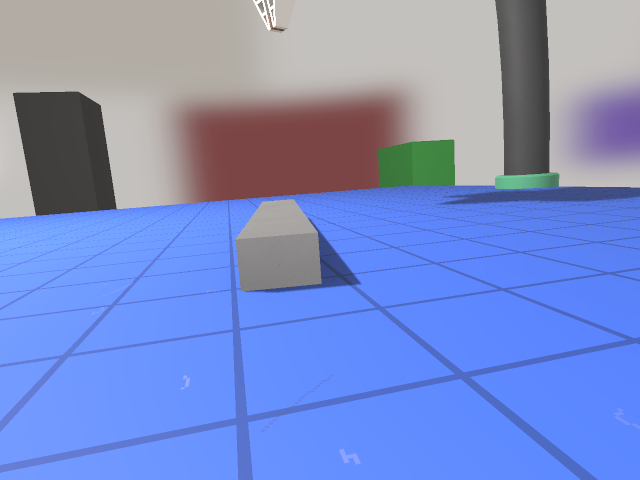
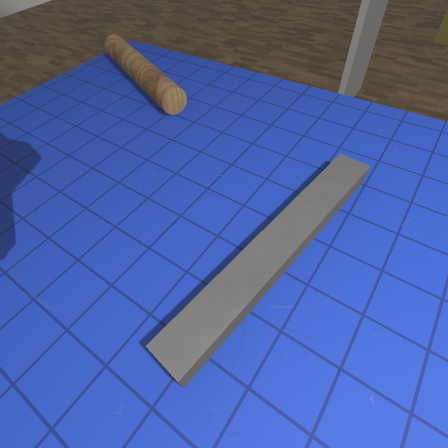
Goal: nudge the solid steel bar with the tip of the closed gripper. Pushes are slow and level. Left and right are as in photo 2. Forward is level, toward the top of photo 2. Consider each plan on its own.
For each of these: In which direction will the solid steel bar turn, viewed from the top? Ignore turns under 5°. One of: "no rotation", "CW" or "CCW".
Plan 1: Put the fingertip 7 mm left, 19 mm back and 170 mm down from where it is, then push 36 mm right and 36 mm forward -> no rotation
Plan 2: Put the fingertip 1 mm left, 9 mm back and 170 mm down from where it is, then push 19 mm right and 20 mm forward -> no rotation
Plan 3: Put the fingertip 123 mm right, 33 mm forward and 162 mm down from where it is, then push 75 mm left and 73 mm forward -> CW
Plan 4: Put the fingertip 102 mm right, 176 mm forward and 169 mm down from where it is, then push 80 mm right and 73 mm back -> CW
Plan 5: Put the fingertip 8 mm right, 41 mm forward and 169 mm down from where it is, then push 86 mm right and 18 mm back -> CCW
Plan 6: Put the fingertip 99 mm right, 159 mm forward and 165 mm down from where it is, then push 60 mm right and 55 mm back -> CW
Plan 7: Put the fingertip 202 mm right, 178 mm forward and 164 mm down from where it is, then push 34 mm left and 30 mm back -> no rotation
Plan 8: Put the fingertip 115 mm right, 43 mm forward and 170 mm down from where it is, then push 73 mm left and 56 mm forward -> CW
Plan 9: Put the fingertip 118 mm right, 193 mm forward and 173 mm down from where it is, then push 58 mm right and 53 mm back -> CW
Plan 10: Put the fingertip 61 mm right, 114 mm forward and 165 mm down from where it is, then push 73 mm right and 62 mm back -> CCW
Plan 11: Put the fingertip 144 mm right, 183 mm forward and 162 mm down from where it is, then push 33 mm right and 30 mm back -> CW
